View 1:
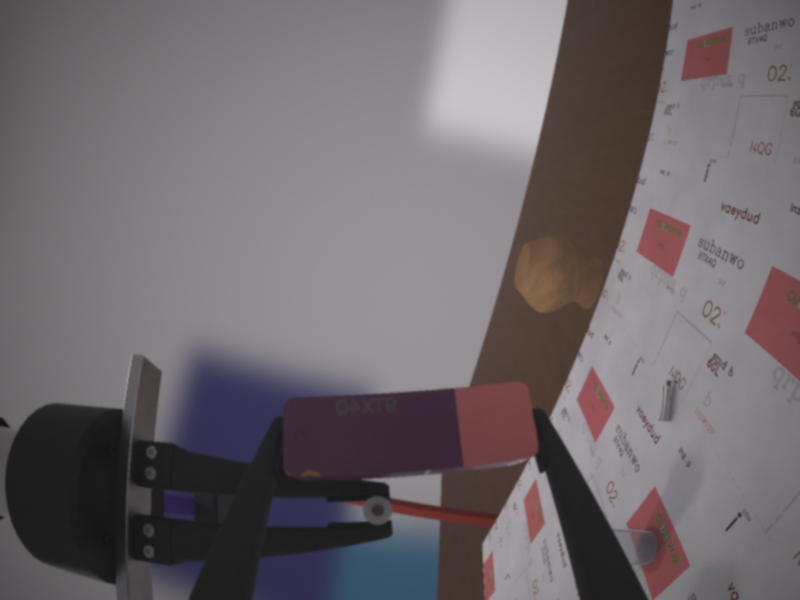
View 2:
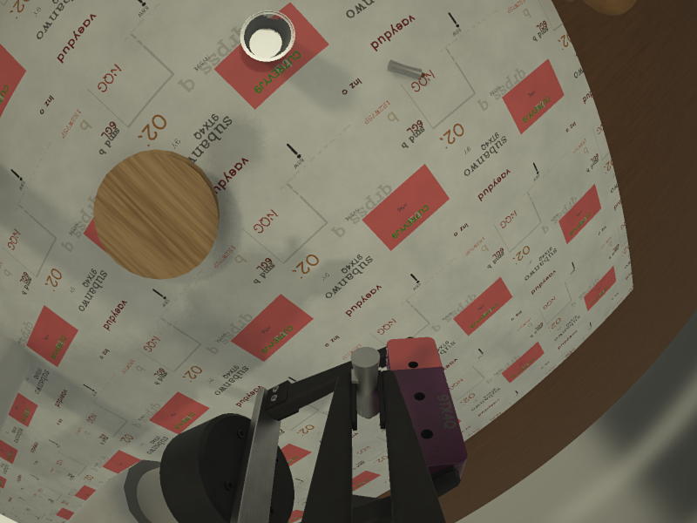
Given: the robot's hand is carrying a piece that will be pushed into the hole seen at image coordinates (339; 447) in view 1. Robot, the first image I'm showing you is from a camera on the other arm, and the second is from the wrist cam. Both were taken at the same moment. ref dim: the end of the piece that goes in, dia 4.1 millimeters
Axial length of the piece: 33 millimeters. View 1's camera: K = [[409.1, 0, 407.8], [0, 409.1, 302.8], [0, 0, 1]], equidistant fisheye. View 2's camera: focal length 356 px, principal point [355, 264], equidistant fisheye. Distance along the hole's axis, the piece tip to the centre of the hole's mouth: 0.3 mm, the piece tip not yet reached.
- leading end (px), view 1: [377, 510]
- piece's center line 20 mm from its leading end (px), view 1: [376, 510]
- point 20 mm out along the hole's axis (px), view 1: [346, 455]
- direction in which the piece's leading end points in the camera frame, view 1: [0.10, -0.49, -0.87]
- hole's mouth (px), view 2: [426, 434]
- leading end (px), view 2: [368, 414]
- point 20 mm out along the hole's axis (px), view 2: [431, 398]
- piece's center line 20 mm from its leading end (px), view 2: [366, 381]
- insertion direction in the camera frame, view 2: [0.05, 0.90, 0.43]
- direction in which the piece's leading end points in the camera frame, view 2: [0.06, 0.86, 0.50]
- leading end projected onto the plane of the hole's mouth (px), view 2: [368, 415]
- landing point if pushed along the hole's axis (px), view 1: [377, 510]
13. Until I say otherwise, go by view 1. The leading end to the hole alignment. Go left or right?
left
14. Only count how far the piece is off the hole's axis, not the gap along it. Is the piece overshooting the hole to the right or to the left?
right
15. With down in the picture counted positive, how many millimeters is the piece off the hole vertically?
20 mm
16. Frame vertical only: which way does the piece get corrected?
Toward the top
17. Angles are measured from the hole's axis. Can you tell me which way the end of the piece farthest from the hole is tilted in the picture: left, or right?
Left
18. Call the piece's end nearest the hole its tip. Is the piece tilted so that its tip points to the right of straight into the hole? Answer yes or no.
yes
